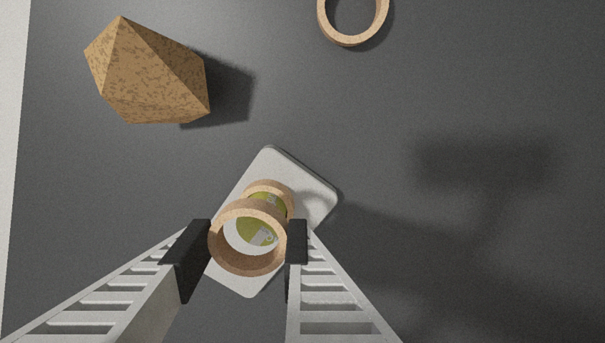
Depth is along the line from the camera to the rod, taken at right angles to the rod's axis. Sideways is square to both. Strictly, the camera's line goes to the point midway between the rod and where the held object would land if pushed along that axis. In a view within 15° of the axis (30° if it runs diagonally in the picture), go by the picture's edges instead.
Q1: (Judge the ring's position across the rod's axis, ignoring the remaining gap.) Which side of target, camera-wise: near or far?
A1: Near.
